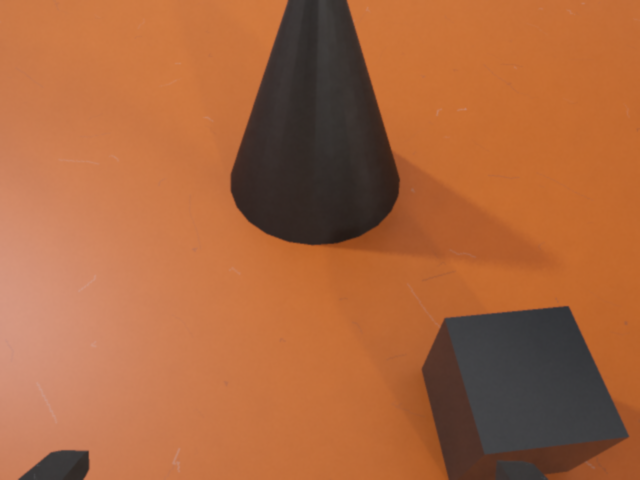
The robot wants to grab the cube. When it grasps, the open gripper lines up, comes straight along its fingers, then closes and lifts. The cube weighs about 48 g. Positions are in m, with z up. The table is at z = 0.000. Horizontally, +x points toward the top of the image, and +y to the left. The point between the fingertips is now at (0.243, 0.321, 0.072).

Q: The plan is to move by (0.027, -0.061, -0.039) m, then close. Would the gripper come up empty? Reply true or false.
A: false

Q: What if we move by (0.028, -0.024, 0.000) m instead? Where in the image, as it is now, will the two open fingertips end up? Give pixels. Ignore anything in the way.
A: (239, 318) and (581, 327)
